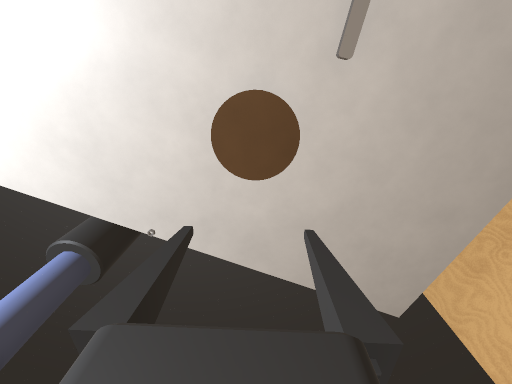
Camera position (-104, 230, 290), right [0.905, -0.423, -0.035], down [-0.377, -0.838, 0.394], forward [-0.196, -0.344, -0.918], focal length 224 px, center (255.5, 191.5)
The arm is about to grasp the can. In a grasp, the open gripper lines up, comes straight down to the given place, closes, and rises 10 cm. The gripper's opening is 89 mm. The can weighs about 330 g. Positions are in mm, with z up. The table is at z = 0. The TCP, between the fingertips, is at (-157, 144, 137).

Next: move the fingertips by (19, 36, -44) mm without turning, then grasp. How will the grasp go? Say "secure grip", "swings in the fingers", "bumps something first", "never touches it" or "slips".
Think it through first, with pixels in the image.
Open fingertips: (204, 165) and (301, 167)
Their height above the table: 93 mm
Way in: clear.
The fingers overlap it by 29 mm from their tips.
They meet a corner or a slope.
That's too steep for friction to hold.
Answer: slips
